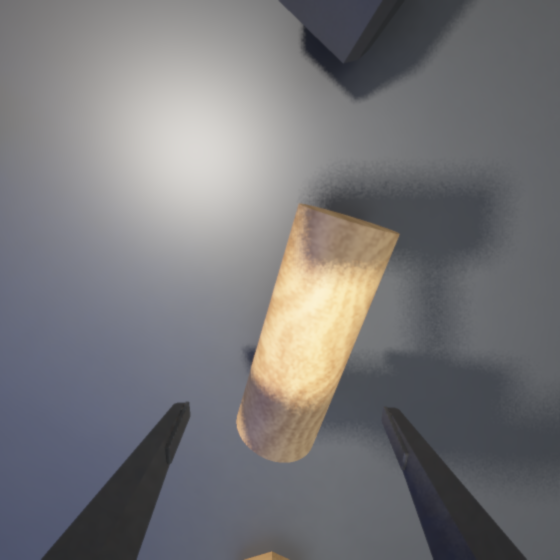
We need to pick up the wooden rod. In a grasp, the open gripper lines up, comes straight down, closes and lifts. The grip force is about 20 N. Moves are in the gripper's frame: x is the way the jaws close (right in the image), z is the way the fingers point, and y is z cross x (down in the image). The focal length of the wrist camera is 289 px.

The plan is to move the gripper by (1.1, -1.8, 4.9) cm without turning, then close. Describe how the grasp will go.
It's held firmly, and lifts cleanly.

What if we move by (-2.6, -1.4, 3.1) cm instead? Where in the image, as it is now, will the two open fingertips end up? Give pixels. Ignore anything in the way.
(152, 331) and (307, 335)

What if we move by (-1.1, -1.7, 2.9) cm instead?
(183, 329) and (341, 332)

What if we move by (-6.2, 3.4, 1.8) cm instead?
(76, 436) and (226, 440)

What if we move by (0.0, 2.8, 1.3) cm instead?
(204, 438) and (364, 442)

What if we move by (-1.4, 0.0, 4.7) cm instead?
(191, 341) and (326, 344)

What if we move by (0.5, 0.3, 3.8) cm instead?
(225, 357) and (366, 360)

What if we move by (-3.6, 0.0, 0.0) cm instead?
(92, 406) and (283, 410)

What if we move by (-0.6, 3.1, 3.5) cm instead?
(204, 407) and (341, 410)
